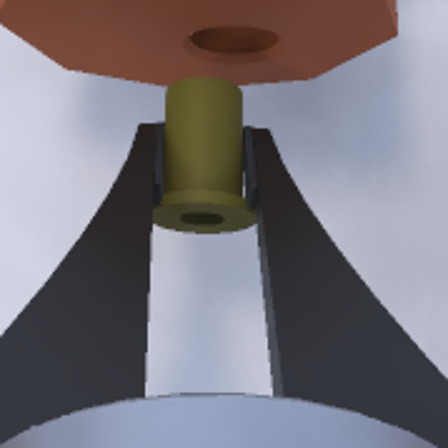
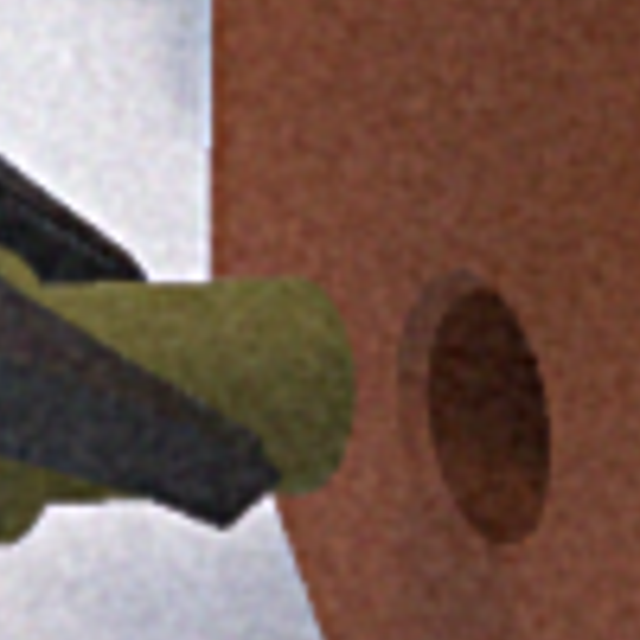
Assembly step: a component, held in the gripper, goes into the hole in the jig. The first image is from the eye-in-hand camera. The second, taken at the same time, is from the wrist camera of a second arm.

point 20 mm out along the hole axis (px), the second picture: (174,460)
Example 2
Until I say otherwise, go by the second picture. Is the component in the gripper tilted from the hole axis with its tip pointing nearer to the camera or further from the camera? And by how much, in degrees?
further, 4 degrees
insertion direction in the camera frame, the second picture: [0.97, -0.13, 0.21]
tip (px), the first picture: (203,93)
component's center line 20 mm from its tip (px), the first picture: (202,202)
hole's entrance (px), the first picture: (234,46)
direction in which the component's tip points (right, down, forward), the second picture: [0.96, -0.04, 0.28]
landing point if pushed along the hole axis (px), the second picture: (432,368)
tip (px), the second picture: (297,386)
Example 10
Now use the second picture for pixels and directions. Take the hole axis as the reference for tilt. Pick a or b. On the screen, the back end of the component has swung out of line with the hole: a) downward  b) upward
b
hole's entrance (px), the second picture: (470,420)
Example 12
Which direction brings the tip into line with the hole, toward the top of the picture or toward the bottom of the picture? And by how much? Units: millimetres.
down, 4 mm
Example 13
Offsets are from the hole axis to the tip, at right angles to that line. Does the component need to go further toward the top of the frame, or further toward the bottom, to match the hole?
Further toward the bottom
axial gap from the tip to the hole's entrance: 9 mm
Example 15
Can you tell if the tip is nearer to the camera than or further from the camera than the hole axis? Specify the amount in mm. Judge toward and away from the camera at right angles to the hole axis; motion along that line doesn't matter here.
further, 4 mm
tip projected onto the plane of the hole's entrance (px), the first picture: (205,44)
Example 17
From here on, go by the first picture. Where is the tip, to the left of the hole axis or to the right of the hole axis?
left
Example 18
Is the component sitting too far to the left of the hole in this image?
Yes
